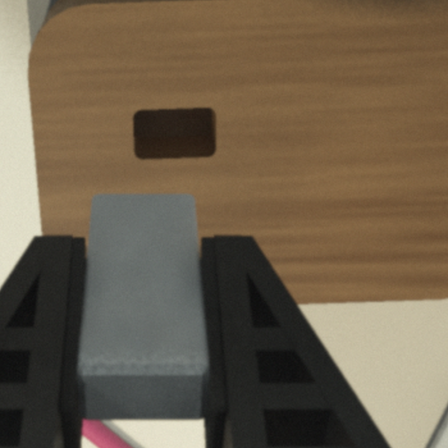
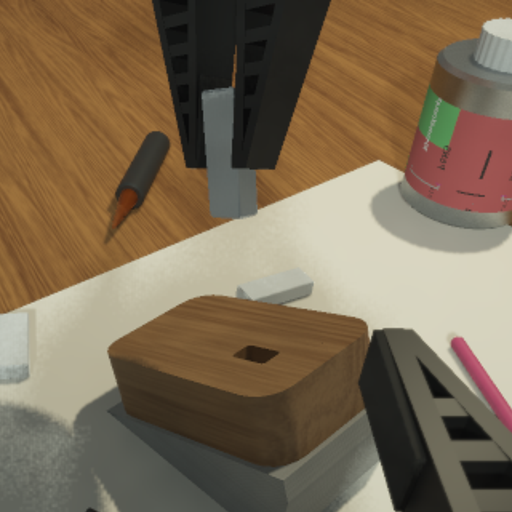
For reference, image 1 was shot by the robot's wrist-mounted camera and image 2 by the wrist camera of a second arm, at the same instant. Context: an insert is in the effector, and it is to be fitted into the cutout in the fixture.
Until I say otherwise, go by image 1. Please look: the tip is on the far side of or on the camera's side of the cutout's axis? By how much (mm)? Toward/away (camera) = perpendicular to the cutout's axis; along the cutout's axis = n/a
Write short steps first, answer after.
Image 1: tip at x=143, y=216, cutout at x=174, y=133
Image 2: tip at x=233, y=216, cutout at x=255, y=354
Let g be the gap along the axis, d the offset away from image 1's camera, and s the offset to the right in image 1
s ≈ -4.7 mm
In image 1 it looks 8.5 mm out along the axis: 0.28 g + 0.96 d + 0.06 s = 8.5
In image 2 it looks 34.8 mm out along the axis: 0.9 g + 0.31 d + 0.31 s = 34.8
Solving: g = 41.3 mm, d = -2.9 mm
=> Camera's side, 2.9 mm
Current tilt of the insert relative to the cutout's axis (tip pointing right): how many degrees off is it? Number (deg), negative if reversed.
1
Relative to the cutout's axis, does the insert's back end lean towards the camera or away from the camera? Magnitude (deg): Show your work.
If it were straight, the insert would be seen about 21° from end-on
It's seen about 31° from end-on
Its back end leans 31 - 21 = 10° away from the camera, so its tip points towards the camera
=> Away, 10 deg
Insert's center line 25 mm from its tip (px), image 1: x=143, y=361
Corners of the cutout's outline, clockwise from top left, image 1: x=132, y=110, x=216, y=107, x=216, y=157, x=134, y=160
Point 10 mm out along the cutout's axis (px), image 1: x=177, y=153
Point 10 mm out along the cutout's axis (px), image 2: x=249, y=322
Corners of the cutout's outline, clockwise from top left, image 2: x=230, y=356, x=248, y=344, x=281, y=352, x=263, y=364
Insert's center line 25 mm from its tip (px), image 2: x=227, y=110
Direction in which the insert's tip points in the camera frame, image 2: [0.10, 0.93, 0.36]
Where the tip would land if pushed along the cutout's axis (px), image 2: x=262, y=361
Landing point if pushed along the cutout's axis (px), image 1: x=142, y=117
